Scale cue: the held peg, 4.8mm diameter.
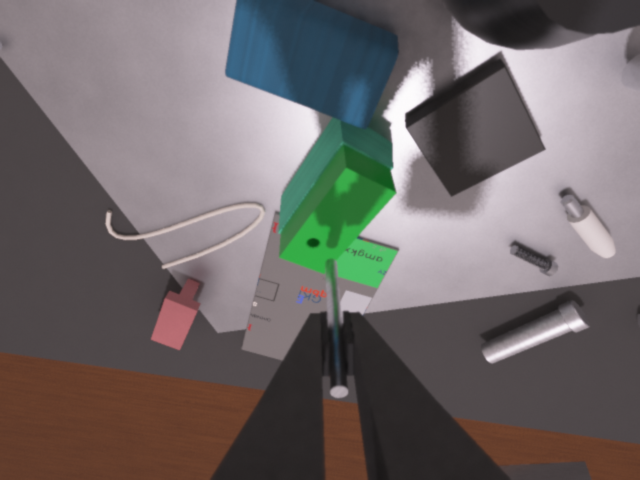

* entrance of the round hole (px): [313, 243]
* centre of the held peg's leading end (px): [331, 263]
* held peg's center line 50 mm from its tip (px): [337, 363]
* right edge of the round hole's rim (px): [319, 243]
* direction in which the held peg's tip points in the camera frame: [-0.03, -0.53, 0.85]
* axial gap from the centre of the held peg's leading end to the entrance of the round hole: 8.9 mm
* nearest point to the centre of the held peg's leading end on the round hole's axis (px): [313, 259]
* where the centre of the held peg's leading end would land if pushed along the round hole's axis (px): [330, 247]
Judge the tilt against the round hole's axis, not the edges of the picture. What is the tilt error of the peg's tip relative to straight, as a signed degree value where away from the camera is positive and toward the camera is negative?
+13°
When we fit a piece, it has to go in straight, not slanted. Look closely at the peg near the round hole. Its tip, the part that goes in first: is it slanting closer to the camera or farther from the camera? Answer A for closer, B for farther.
B
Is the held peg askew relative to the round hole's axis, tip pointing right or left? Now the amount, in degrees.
0 deg
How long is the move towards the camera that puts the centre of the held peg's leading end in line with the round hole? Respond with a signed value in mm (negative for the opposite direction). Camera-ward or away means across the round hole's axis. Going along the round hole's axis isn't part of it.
2.6
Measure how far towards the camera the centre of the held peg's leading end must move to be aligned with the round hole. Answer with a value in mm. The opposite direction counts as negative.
2.6
